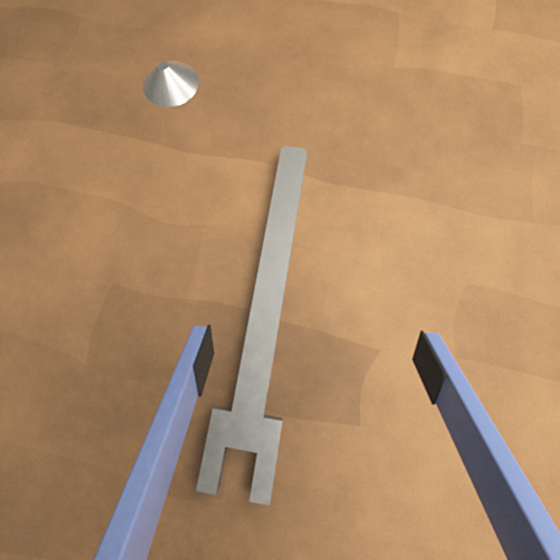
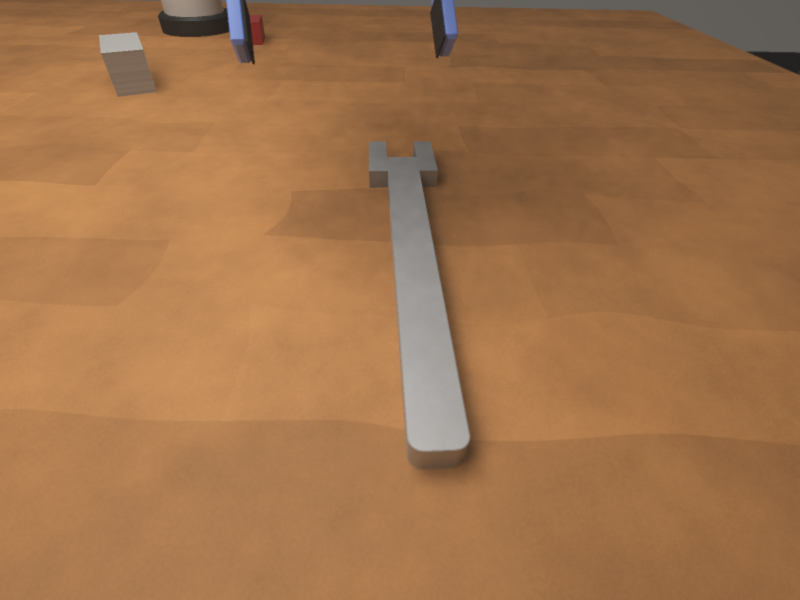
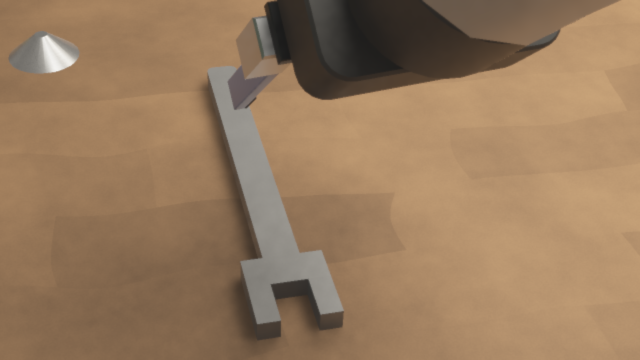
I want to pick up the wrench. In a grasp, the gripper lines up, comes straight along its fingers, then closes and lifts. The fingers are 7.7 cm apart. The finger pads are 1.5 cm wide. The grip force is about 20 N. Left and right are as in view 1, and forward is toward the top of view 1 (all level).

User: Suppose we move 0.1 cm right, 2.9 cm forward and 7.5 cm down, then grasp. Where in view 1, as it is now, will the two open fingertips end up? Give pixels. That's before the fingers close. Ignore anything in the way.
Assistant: [243, 300] and [365, 303]

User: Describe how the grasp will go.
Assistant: It's held firmly, and lifts cleanly.
